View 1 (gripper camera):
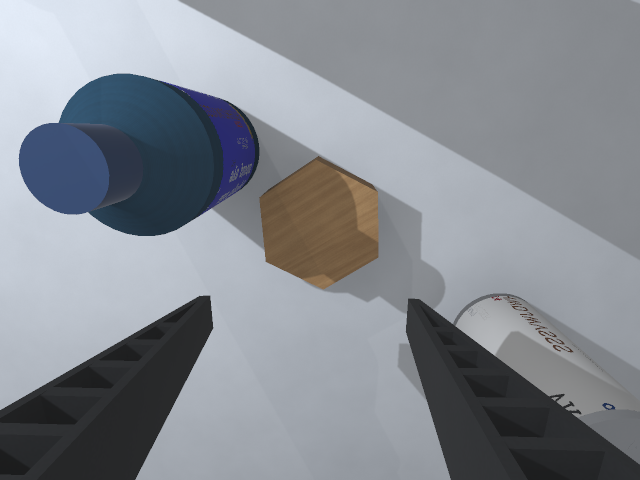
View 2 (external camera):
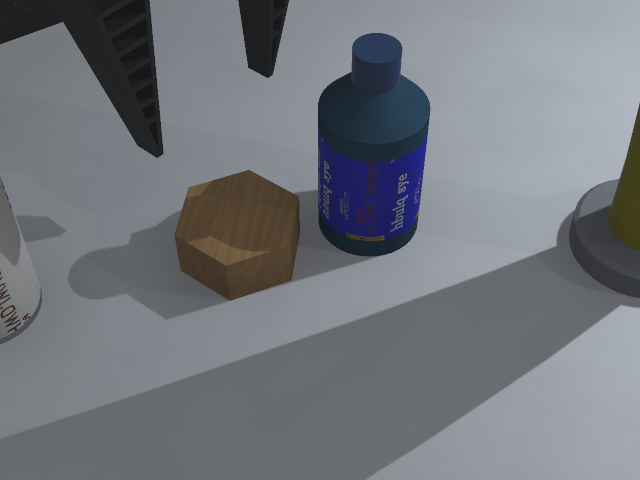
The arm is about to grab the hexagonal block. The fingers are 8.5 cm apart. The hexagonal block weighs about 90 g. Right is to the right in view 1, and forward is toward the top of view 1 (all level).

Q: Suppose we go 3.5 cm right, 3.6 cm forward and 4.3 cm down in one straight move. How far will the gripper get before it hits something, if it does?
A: All the way
